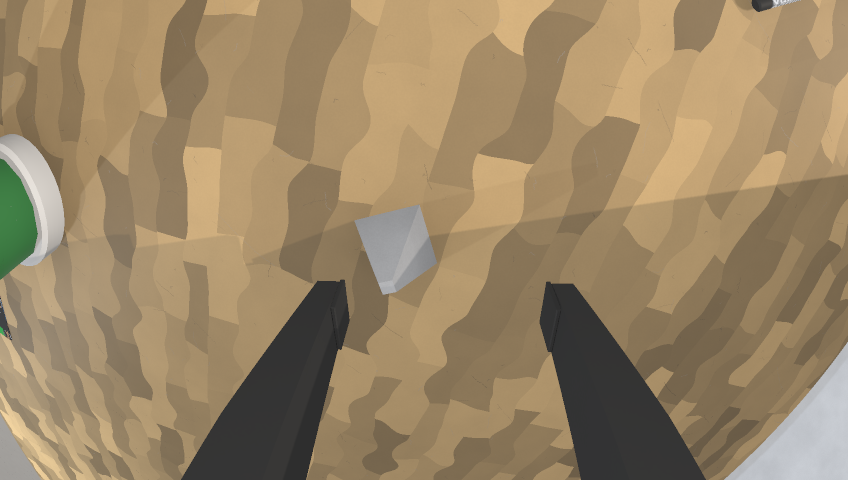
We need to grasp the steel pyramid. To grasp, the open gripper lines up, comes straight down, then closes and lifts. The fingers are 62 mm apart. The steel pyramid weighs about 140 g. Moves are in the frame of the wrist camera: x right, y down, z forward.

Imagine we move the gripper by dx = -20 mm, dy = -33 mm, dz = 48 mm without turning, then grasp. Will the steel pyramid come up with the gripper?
No.
